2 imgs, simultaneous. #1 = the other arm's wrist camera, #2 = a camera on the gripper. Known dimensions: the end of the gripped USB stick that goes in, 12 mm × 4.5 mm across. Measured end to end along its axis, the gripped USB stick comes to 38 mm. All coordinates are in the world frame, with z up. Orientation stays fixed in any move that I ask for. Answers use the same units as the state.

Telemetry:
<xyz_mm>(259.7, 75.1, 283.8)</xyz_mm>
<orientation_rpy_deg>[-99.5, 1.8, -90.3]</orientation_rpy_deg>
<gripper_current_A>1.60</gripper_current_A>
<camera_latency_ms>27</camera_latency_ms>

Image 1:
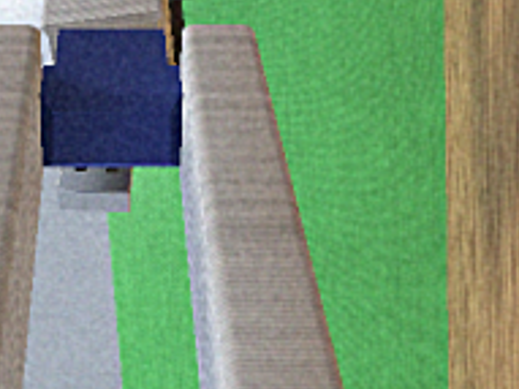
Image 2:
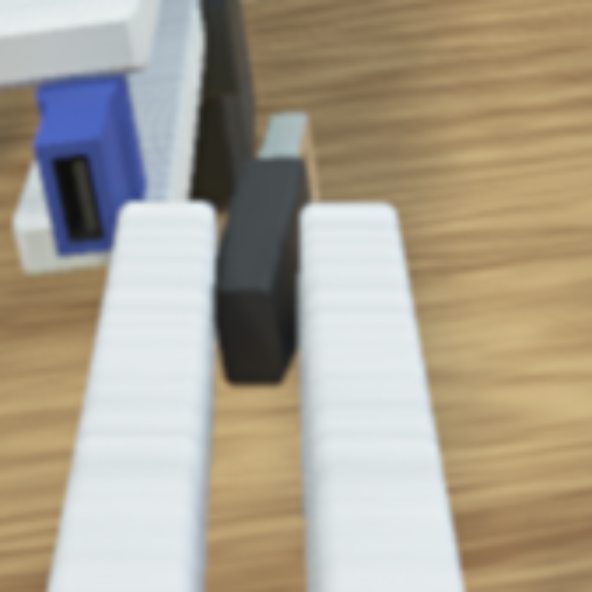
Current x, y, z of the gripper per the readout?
(259.7, 75.1, 283.8)
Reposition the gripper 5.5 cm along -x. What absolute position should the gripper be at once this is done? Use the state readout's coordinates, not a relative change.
(204.7, 75.1, 283.8)
